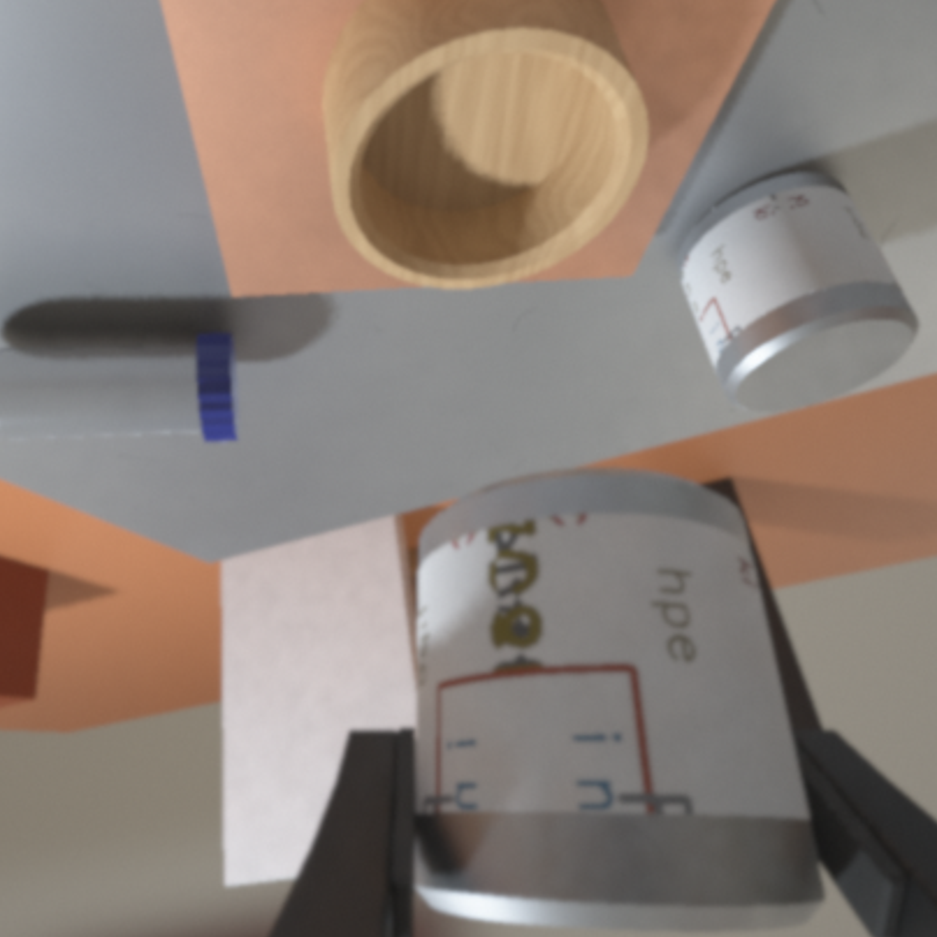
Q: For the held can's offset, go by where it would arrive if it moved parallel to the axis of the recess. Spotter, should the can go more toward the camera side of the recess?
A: Yes
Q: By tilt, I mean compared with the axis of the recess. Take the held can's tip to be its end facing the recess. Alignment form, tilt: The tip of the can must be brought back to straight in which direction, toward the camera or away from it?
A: The tip must be brought back 4° toward the camera.
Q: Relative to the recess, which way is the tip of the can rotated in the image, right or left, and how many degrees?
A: Right, 8 degrees
